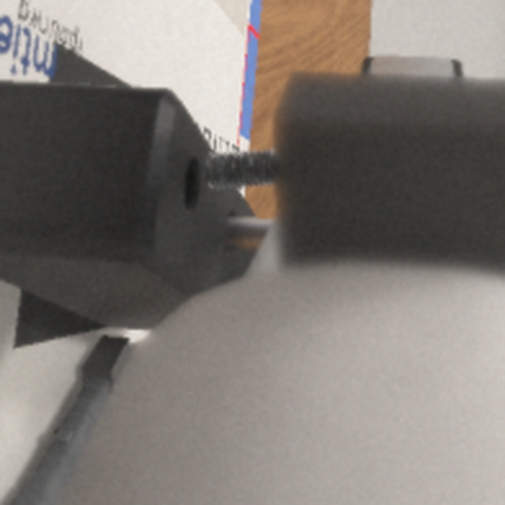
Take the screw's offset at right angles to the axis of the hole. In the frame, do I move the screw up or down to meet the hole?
down
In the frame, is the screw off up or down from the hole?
up
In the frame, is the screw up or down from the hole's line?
It's up from the line in the frame.
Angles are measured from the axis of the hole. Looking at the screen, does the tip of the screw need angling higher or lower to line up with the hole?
Higher
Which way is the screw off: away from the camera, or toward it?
away
